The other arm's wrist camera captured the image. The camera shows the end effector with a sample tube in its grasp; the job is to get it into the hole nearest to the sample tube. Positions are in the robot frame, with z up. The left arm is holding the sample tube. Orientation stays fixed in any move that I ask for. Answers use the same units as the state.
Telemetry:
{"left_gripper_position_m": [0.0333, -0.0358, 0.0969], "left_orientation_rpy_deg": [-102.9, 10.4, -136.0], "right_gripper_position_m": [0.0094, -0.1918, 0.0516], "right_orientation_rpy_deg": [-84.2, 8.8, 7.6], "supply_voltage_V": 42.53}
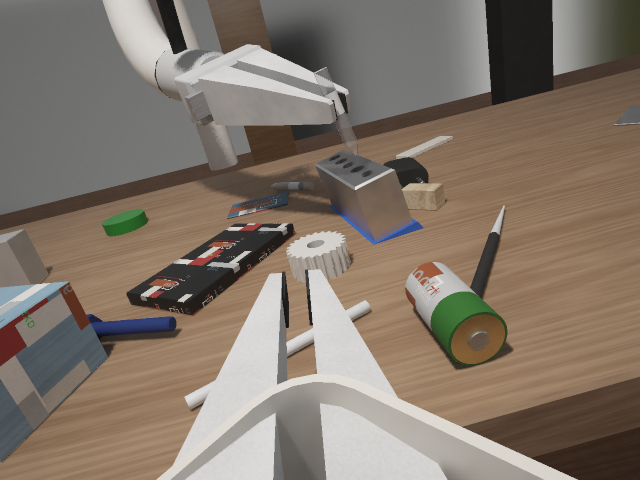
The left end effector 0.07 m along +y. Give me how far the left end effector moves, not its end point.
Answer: [0.0000, 0.0700, 0.0000]
